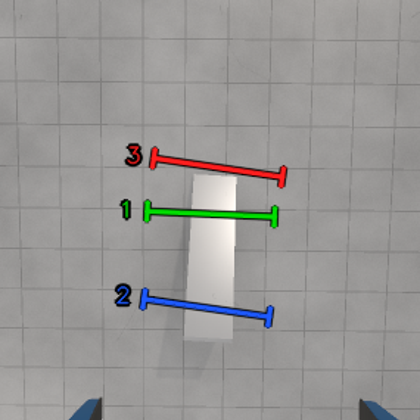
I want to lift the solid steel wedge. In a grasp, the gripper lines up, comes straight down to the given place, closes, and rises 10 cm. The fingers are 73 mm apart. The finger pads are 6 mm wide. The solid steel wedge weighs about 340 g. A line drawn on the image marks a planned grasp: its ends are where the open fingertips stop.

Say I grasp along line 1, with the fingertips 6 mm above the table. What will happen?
It's held firmly, and lifts cleanly.
